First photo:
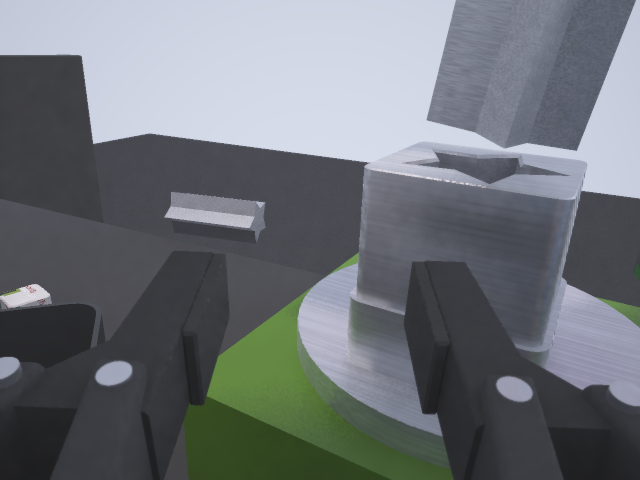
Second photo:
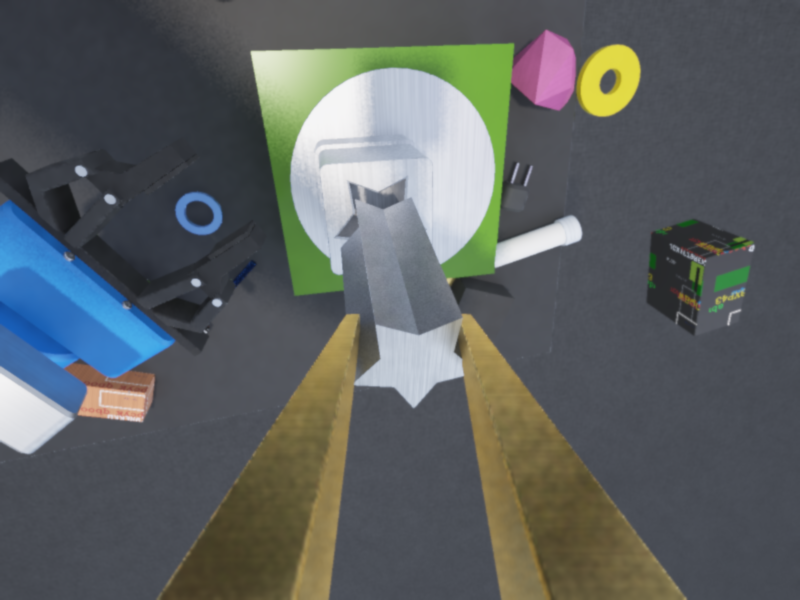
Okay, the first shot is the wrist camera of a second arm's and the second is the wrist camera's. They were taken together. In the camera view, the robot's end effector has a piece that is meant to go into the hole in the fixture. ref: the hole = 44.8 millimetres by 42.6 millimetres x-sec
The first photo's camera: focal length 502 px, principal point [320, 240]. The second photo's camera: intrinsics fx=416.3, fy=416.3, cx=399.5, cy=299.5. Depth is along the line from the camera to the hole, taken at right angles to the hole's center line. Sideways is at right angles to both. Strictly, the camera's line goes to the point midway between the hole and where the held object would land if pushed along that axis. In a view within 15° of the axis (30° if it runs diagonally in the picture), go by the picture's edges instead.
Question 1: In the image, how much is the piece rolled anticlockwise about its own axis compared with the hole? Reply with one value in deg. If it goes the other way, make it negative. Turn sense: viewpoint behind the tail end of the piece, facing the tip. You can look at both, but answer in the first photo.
-1.9
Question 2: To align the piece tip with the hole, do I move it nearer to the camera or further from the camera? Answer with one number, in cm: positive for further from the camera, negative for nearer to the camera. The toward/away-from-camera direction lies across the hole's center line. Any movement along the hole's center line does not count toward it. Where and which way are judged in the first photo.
0.08
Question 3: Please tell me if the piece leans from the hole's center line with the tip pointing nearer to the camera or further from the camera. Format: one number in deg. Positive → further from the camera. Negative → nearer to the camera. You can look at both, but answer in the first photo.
3.3
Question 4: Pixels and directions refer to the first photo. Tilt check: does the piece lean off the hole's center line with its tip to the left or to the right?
Left
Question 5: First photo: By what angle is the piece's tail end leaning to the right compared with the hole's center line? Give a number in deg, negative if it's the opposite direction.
8.1
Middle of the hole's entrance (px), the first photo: [481, 163]
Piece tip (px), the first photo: [498, 130]
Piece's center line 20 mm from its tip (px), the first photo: [520, 59]
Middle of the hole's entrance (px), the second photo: [380, 219]
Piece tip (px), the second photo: [383, 232]
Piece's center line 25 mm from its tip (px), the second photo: [390, 260]
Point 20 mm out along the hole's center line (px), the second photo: [386, 232]
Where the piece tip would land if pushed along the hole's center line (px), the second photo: [380, 225]
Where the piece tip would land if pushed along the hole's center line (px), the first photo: [492, 165]
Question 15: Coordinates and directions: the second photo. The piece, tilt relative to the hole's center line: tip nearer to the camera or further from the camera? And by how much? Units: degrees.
Nearer, 7.5 degrees
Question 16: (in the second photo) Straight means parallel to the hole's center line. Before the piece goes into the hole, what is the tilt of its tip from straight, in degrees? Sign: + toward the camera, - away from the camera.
+7.5°
